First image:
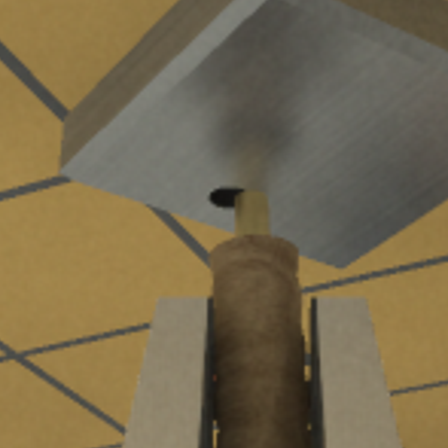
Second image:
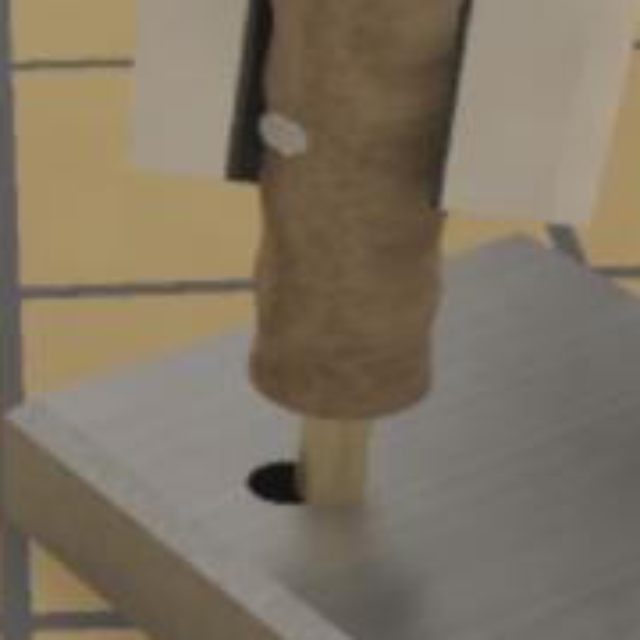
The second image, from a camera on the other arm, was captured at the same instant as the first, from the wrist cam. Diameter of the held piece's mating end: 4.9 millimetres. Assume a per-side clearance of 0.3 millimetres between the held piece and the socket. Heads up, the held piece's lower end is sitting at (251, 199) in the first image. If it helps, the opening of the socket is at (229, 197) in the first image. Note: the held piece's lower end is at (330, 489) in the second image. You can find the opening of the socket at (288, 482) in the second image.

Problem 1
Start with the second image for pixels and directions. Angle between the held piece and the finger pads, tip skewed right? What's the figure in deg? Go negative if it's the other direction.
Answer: -3
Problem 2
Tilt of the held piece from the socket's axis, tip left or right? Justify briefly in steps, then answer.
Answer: Tip at (330, 489)
30 mm back along its center line: (364, 75)
If it were straight, that would be at (350, 72)
The difference has a component of 14.2 px right
At about 16.46 px/mm, that's 14.2 / 16.46 = 0.9 mm
Its rear end leans asin(0.9 / 30) = 2° that way, so its tip points left
=> left
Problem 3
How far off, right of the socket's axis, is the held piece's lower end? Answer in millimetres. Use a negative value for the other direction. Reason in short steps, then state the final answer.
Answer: Tip at (330, 489), socket at (288, 482)
Gap along the axis ≈ 0.2 mm
Pushed straight in, it lands at (330, 491)
Its miss has a component of 42.6 px right
Scale that way ≈ 14.67 px/mm
Offset = 42.6 / 14.67 = 2.9 mm
=> 2.9
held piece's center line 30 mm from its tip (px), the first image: (262, 404)
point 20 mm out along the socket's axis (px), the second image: (297, 216)
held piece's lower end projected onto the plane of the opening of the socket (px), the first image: (251, 197)
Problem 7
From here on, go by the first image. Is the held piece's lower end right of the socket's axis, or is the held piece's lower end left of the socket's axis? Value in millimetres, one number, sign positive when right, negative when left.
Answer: 3.1
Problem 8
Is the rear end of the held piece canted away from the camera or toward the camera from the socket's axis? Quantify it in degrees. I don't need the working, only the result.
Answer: 0°
